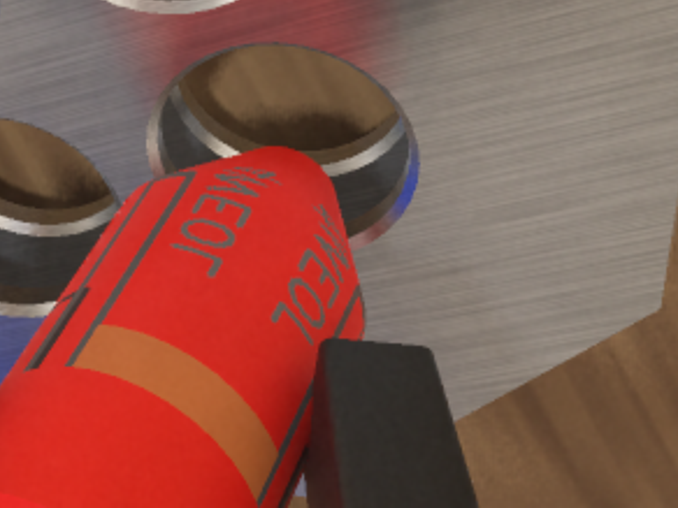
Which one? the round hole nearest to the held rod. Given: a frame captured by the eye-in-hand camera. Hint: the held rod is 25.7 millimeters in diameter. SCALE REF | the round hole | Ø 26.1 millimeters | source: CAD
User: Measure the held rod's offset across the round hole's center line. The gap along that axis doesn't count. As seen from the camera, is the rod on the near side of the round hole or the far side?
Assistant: far
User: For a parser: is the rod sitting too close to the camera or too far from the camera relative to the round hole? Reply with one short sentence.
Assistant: It is too far from the camera.
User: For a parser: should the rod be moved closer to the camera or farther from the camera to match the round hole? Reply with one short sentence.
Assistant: It should be moved closer to the camera.
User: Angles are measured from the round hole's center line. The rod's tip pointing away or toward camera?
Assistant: toward
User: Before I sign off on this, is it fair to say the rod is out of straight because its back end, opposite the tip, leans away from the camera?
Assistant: Yes
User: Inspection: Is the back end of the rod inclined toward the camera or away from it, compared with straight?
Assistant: The back end is inclined 2° away from the camera.
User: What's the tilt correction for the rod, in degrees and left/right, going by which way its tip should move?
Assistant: 15° left
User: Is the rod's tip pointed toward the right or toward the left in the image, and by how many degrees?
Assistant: Toward the right, 15°
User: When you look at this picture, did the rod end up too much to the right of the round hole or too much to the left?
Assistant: right
